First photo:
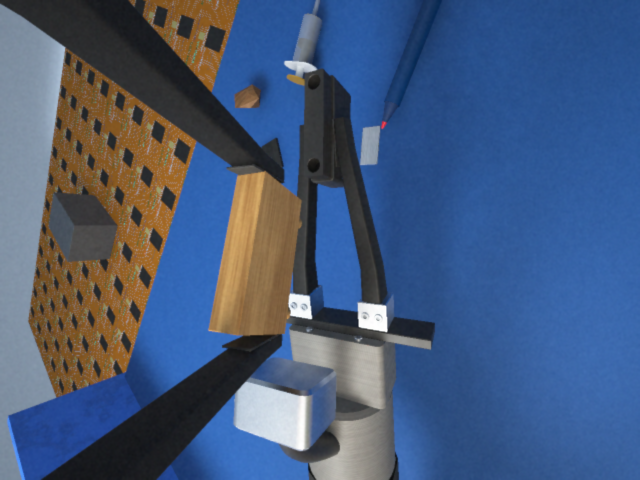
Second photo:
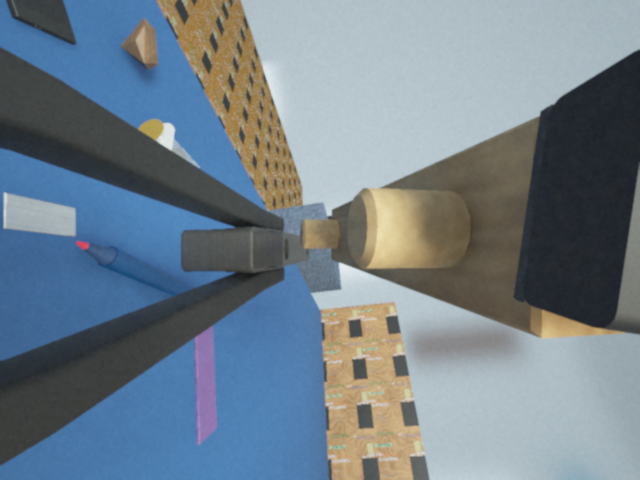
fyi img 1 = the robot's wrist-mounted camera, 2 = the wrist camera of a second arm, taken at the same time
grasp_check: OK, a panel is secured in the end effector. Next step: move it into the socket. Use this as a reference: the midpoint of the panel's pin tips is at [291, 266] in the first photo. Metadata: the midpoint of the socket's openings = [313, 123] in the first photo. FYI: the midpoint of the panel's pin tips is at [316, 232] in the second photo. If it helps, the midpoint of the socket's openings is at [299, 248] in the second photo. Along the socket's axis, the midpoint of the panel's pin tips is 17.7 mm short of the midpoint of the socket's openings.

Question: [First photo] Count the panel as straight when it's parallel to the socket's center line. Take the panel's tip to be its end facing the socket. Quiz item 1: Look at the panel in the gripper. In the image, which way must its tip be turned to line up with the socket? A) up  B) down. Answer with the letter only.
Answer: A

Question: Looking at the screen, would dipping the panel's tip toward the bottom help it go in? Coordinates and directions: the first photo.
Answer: No

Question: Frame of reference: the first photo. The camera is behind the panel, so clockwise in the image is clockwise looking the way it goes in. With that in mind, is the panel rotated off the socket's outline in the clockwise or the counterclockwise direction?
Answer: It's rotated off in the counterclockwise direction.

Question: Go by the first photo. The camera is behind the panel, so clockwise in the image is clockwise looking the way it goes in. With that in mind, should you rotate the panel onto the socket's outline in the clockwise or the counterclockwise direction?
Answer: Rotate it in the clockwise direction.
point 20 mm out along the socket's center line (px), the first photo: [293, 109]
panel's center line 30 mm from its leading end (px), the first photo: [253, 253]
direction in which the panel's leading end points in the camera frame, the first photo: [0.42, 0.26, 0.87]
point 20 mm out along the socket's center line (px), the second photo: [345, 248]
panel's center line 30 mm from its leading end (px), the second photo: [480, 234]
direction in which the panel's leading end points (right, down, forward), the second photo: [-0.99, -0.01, -0.17]
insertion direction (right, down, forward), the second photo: [-0.99, 0.02, 0.12]
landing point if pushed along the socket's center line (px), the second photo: [212, 234]
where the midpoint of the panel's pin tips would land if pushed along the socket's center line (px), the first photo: [308, 263]
